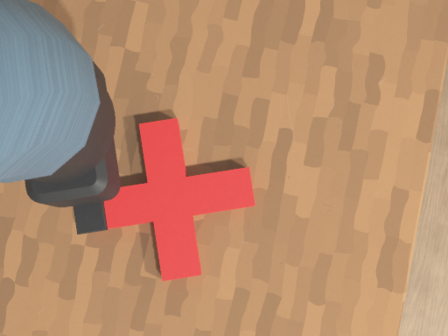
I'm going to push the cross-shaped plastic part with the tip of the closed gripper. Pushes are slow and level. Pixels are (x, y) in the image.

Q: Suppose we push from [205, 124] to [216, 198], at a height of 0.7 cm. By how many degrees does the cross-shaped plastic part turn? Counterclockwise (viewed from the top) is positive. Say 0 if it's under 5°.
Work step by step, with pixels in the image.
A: In the image, it goes mostly down.
The center of mass is at [170, 199].
The push's line passes right of the center of mass.
Pushing down, right of the center of mass, turns it clockwise.
Answer: -23
